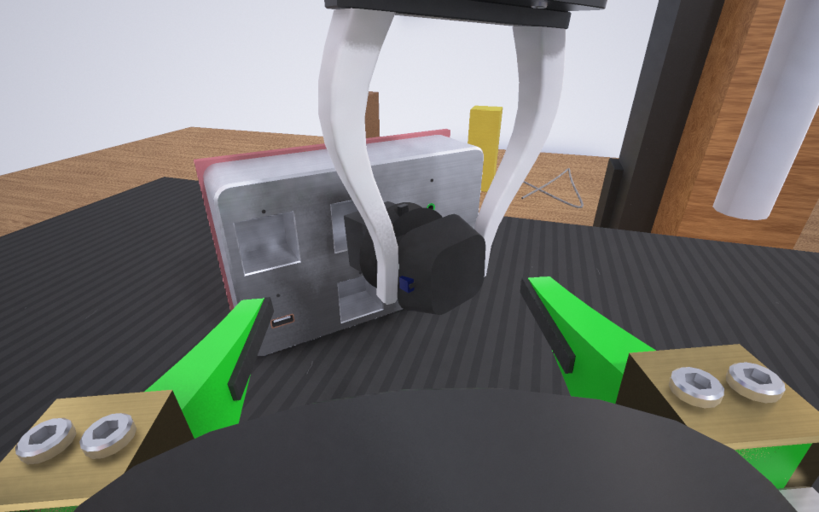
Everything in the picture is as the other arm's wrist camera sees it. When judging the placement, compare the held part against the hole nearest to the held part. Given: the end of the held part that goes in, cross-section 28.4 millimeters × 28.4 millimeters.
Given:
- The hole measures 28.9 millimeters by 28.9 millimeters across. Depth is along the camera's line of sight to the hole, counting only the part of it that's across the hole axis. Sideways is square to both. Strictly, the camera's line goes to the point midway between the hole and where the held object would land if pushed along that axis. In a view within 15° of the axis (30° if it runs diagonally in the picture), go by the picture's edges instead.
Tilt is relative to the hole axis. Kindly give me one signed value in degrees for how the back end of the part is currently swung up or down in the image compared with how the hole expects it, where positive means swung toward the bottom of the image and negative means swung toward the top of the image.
-10°
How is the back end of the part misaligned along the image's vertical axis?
Tilted up
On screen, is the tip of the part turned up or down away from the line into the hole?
down
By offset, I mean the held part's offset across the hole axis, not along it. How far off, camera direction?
2.7 mm too close to the camera.
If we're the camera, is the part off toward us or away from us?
toward us
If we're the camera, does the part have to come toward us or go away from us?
away from us
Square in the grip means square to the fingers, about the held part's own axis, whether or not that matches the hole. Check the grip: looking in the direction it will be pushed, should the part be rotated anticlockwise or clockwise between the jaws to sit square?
It should be rotated clockwise between the jaws.
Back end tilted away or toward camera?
away
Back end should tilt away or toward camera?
toward
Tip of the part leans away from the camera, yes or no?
No
